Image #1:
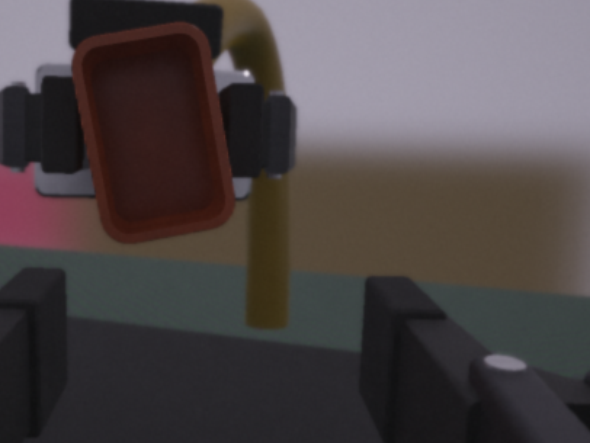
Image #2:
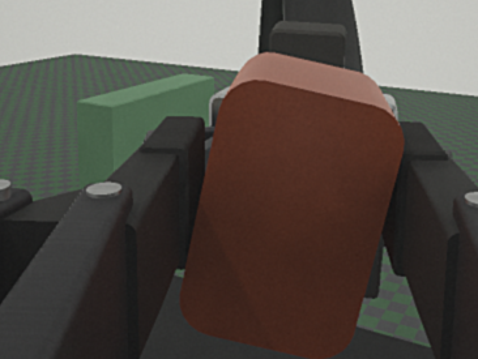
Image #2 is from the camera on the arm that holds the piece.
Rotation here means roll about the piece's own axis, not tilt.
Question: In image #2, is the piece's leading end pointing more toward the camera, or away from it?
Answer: away

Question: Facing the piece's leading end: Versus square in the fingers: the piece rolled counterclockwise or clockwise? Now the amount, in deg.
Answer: counterclockwise, 12°
